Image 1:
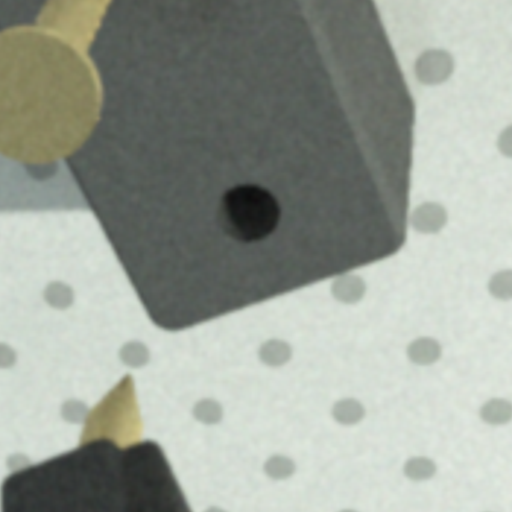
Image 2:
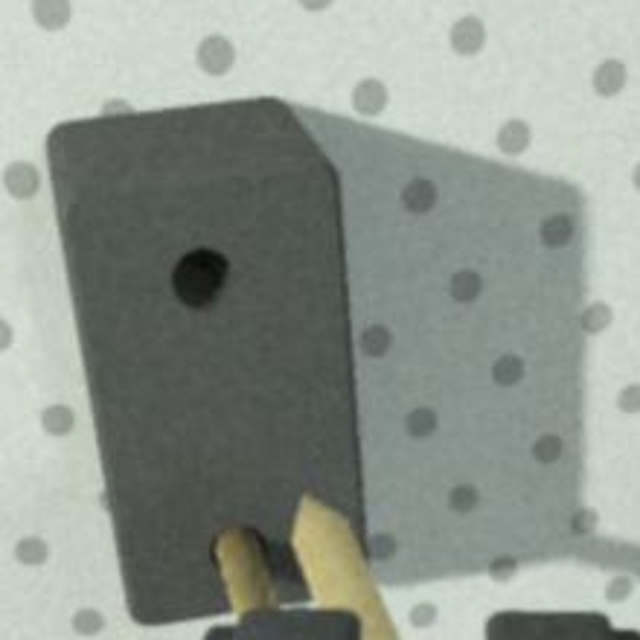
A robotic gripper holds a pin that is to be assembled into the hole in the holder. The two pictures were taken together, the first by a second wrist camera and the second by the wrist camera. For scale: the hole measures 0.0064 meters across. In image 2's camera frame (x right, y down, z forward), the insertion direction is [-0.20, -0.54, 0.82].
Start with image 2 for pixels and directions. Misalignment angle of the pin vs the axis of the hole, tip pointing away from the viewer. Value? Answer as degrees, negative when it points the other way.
0
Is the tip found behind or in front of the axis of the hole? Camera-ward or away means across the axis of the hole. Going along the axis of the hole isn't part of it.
behind
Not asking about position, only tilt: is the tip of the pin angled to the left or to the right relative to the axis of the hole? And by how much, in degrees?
0 degrees
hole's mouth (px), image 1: (247, 213)
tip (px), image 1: (128, 376)
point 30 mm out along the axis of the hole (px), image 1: (210, 380)
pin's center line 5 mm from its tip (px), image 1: (118, 412)
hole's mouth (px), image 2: (203, 280)
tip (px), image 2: (306, 499)
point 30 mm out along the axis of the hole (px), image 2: (247, 389)
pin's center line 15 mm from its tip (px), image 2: (341, 584)
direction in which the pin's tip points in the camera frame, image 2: [-0.20, -0.54, 0.82]
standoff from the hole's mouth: 38 mm
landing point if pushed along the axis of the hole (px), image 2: (241, 343)
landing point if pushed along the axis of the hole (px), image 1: (190, 164)
